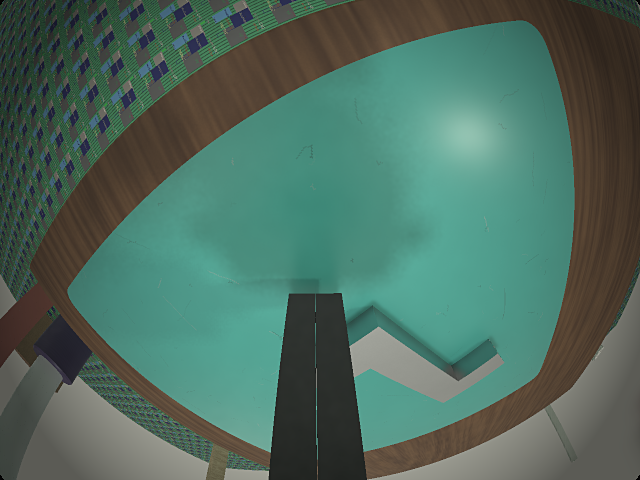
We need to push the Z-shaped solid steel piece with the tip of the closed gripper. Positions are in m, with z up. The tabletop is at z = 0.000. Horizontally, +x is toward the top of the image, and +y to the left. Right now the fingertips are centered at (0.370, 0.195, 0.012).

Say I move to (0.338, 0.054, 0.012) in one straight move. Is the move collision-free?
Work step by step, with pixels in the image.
Path of the gripper's tip: (315, 304) to (512, 321)
Height above the table: 0.012 m to 0.012 m
After 0.021 m, a finger hits the Z-shaped solid steel piece at (377, 322).
Answer: No.
